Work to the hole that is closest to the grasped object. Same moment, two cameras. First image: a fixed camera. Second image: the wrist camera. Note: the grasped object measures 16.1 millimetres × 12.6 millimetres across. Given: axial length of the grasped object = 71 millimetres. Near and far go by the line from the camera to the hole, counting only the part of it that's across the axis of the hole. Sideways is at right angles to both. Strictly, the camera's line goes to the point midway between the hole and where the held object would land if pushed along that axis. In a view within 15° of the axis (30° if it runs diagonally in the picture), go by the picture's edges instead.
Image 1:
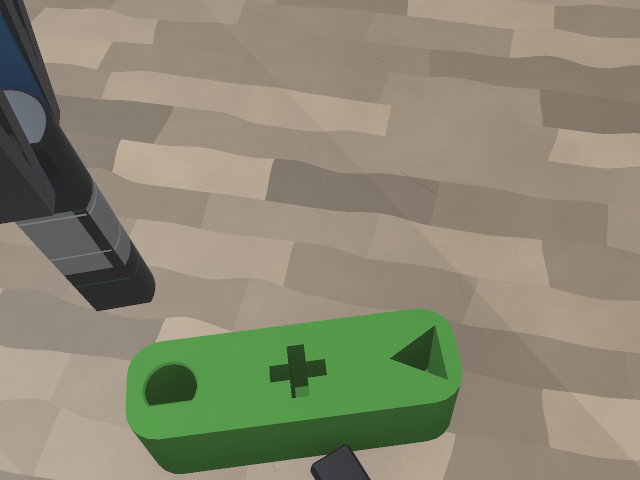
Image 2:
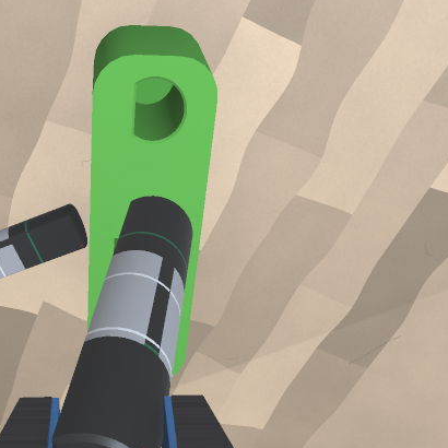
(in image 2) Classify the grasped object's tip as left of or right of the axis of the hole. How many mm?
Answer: left, 4.3 mm

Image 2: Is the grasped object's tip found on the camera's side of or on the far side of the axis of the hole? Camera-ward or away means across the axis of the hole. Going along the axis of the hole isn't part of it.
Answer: far side

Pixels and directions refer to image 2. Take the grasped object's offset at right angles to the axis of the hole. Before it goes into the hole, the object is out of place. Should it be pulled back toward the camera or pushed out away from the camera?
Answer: Pulled back

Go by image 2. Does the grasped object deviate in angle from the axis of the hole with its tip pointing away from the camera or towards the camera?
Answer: away

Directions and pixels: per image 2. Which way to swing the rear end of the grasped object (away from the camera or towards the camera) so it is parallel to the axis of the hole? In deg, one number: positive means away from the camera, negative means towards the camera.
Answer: 1.9

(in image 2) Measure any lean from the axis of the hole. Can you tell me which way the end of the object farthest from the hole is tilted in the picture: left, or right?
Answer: Left

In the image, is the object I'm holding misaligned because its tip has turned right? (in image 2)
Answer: Yes
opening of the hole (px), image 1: (170, 387)
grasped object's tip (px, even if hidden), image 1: (123, 290)
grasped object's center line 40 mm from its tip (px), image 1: (67, 217)
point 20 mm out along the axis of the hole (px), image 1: (155, 361)
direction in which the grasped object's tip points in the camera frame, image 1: [0.03, 0.43, 0.90]
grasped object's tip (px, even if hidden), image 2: (153, 231)
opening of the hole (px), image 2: (153, 111)
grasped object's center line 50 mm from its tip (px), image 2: (115, 382)
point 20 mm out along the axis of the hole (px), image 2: (158, 135)
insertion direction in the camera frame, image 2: [0.00, -0.60, 0.80]
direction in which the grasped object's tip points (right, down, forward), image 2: [0.17, -0.59, 0.79]
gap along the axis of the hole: 67.3 mm
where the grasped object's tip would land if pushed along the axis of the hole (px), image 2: (139, 123)
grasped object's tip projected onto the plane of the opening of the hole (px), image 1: (181, 396)

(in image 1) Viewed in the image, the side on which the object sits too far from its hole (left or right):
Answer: Right

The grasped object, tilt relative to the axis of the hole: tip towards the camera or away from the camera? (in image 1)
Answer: away

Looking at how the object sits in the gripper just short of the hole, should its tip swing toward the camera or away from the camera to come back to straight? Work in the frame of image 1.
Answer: Its tip should swing 8.7° toward the camera.
